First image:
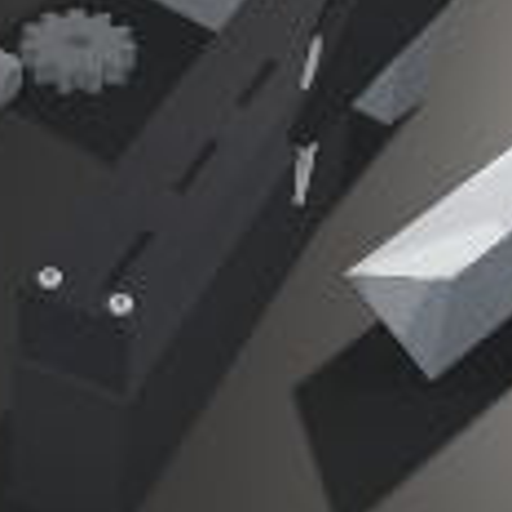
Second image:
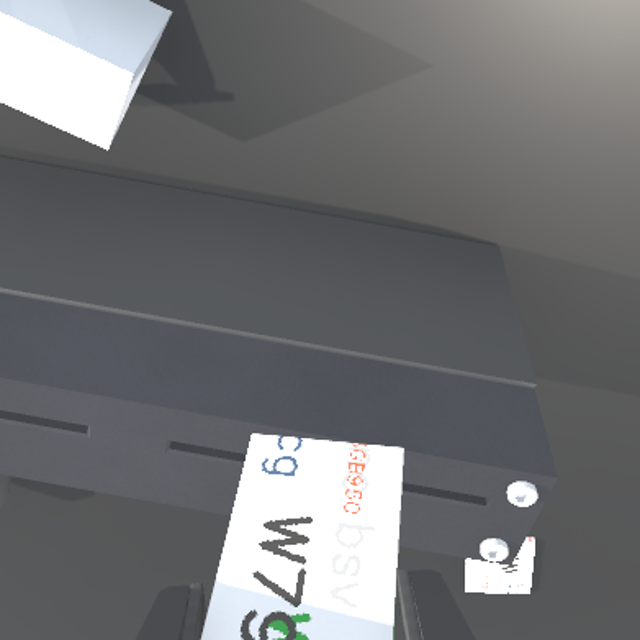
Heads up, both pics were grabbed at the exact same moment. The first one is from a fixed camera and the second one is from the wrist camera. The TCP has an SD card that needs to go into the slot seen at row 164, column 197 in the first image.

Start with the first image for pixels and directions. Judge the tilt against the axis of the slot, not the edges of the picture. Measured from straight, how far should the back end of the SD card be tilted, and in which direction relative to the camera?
6.1°, toward the camera

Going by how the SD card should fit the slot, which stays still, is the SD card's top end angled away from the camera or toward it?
The top end is angled 6.1 degrees away from the camera.

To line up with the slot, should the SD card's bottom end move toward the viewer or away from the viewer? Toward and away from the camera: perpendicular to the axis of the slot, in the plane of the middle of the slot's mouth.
away

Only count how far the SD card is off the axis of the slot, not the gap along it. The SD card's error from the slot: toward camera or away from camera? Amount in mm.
Toward camera, 24.7 mm.

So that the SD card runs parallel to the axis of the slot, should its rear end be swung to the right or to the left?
right

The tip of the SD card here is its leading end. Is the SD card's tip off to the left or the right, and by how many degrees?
The right, 3.1°

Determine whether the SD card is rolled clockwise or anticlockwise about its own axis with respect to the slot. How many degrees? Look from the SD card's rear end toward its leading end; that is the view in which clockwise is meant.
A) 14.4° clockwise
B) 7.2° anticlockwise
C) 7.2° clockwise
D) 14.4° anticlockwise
D

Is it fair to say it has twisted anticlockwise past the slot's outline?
Yes

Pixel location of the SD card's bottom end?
(304, 177)

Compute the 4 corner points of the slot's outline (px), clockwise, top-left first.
(211, 137), (220, 140), (182, 193), (172, 189)

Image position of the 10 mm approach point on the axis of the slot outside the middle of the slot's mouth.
(199, 134)

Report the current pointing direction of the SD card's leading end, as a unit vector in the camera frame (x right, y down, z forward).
[0.03, 0.86, 0.51]

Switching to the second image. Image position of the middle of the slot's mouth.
(228, 457)

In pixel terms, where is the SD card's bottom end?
(326, 443)

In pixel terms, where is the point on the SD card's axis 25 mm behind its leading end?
(301, 609)

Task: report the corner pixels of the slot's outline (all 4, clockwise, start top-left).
(169, 442), (288, 463), (286, 472), (168, 450)

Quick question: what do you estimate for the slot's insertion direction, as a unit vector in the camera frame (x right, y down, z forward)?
[0.09, -0.49, 0.87]

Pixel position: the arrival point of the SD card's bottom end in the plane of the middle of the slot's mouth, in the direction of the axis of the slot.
(330, 352)

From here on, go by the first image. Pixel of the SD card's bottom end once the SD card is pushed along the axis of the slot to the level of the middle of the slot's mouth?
(296, 239)
